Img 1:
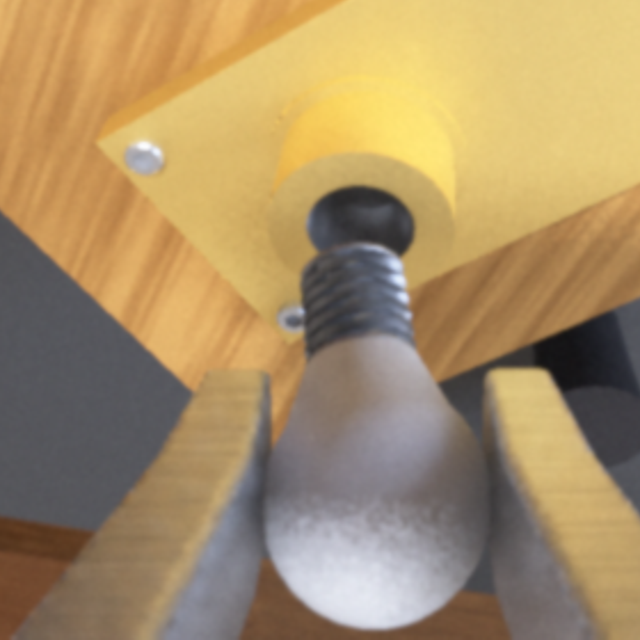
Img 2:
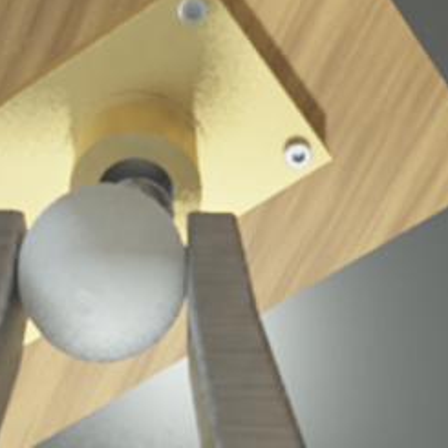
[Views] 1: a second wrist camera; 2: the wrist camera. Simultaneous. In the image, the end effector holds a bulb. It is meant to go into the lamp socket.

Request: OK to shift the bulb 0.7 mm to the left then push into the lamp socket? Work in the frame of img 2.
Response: Not yet. Tilt the bulb's tail end 10.1 deg to the right and 13.4 deg away from the viewer, pivoting on its leading end. Then make that move, and guide it straight in.
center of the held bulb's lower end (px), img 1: [351, 271]
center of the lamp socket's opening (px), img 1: [360, 228]
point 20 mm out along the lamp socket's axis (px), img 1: [349, 335]
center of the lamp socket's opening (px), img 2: [135, 193]
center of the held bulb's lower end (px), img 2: [139, 213]
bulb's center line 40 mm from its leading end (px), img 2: [87, 296]
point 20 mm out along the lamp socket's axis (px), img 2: [134, 250]
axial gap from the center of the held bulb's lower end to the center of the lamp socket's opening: 8.3 mm
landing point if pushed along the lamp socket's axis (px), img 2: [139, 191]
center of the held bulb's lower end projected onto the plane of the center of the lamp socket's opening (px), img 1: [355, 230]
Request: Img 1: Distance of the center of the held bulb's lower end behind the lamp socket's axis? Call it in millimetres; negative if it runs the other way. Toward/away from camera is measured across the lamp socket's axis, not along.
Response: 0.4
